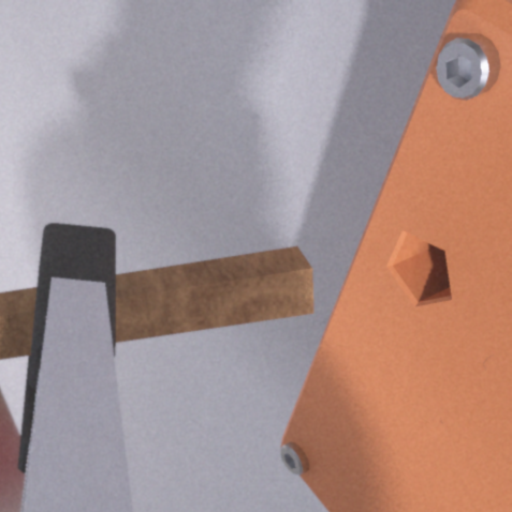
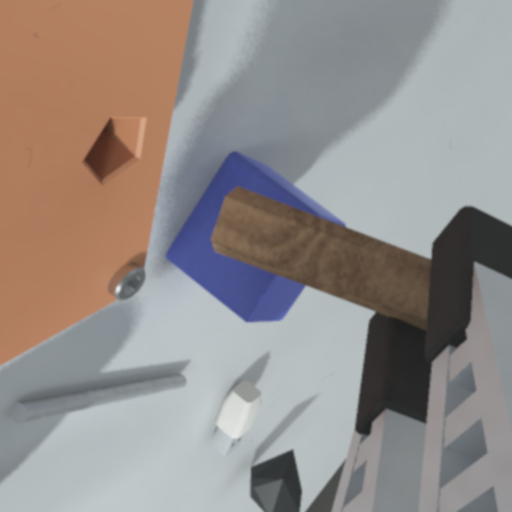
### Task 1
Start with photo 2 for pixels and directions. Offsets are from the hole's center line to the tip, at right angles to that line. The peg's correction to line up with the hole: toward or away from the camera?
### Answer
Toward

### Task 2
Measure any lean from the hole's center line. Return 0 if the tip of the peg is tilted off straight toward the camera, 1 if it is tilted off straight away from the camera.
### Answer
0

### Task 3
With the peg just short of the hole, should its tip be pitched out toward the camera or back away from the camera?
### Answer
Back away from the camera

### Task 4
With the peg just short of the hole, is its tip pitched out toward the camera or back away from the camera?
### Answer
Out toward the camera

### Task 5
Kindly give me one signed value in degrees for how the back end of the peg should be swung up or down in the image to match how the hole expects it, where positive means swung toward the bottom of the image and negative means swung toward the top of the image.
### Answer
+17°

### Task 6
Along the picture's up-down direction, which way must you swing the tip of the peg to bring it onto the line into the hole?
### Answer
Upward

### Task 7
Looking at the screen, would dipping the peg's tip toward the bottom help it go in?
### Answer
No
